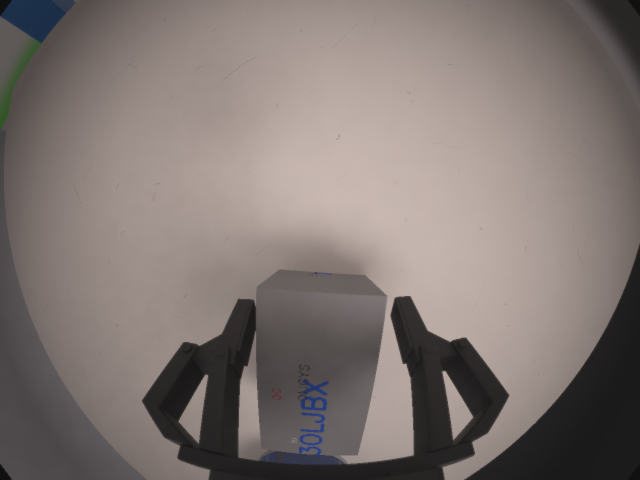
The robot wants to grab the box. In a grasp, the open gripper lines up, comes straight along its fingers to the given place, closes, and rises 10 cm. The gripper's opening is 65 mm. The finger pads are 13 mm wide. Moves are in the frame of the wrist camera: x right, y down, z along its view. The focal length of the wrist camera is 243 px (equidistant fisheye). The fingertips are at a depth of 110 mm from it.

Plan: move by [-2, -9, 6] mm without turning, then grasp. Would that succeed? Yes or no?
Yes
